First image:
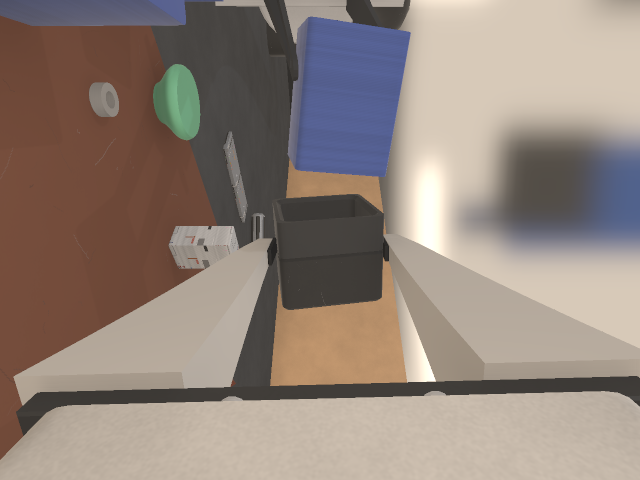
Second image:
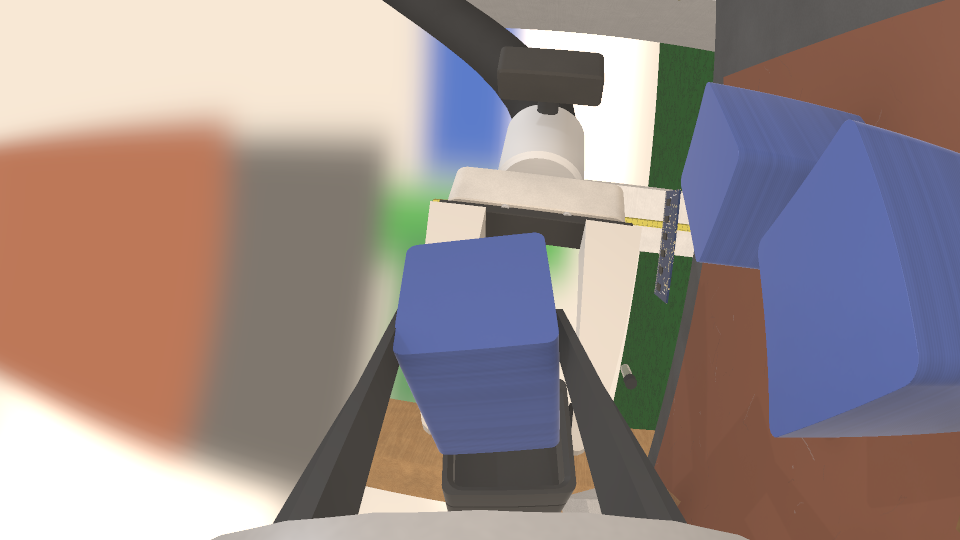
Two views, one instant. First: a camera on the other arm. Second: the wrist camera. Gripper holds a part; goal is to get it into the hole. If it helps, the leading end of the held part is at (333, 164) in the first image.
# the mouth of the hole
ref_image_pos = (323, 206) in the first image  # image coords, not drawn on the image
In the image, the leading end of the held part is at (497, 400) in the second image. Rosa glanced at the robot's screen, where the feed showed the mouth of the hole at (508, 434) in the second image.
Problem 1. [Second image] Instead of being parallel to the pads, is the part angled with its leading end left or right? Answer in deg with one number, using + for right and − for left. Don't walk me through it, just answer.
8
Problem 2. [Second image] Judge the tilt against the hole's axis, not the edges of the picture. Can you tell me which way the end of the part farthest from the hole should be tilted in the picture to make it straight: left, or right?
Right
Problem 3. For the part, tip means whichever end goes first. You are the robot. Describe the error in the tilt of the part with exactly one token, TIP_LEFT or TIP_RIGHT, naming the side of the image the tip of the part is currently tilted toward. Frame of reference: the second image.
TIP_RIGHT
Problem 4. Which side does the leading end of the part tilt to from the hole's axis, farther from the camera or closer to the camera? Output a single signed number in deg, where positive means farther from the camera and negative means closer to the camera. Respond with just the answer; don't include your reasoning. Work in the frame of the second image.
-3
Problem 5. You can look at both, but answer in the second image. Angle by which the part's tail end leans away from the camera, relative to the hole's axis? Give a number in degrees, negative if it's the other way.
3
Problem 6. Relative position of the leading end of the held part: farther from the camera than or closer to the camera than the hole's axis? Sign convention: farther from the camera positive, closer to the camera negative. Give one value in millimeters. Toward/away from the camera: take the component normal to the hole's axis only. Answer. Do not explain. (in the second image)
3.4
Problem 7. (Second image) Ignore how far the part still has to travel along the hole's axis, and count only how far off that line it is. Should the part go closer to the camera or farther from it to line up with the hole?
Closer
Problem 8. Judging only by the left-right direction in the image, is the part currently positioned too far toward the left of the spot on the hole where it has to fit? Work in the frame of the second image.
Yes
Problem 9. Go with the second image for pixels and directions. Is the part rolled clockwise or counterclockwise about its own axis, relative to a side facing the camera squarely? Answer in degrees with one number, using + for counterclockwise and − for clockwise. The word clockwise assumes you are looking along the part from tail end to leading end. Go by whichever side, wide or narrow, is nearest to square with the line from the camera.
-8
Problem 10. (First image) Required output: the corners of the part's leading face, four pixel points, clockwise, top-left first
(287, 153), (362, 159), (387, 177), (295, 170)
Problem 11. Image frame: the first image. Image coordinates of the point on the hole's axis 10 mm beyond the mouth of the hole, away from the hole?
(322, 186)
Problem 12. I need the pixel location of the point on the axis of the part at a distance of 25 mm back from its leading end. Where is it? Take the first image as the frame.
(340, 107)
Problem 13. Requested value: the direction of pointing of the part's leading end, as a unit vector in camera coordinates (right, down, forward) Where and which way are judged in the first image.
[-0.11, 0.92, 0.37]
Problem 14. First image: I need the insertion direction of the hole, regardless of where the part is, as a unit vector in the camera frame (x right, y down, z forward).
[0.03, 0.94, 0.33]
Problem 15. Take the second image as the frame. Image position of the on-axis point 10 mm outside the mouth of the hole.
(509, 423)
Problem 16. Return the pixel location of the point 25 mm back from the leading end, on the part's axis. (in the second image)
(488, 357)
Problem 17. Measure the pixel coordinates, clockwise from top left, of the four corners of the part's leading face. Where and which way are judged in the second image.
(442, 358), (549, 349), (560, 446), (437, 455)
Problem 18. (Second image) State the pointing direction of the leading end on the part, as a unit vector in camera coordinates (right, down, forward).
[0.13, 0.72, 0.68]
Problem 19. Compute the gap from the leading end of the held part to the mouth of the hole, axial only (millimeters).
20.7
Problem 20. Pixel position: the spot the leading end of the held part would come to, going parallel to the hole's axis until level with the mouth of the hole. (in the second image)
(495, 424)
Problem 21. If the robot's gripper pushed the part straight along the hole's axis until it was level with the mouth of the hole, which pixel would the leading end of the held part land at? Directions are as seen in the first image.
(334, 207)
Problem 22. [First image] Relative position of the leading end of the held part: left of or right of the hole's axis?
right
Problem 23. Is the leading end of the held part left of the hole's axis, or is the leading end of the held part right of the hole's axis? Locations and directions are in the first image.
right
